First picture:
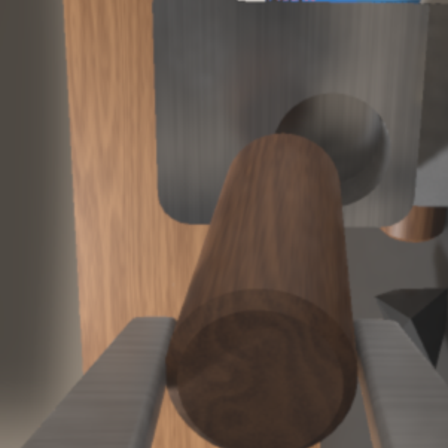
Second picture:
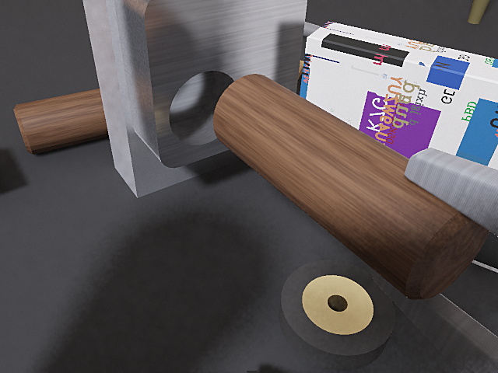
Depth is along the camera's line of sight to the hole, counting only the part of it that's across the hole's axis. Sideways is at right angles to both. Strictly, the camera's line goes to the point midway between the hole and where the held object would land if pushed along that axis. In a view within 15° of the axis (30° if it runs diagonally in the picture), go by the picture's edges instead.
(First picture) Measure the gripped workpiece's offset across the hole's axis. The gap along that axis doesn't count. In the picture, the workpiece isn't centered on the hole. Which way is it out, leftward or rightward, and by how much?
Leftward, 12.8 mm
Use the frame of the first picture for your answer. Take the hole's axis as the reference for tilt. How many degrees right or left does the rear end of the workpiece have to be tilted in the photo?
3° right.
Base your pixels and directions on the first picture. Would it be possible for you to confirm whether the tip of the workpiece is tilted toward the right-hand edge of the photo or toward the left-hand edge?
It is tilted toward the right-hand edge.
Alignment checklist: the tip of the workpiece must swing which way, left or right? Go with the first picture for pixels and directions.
left
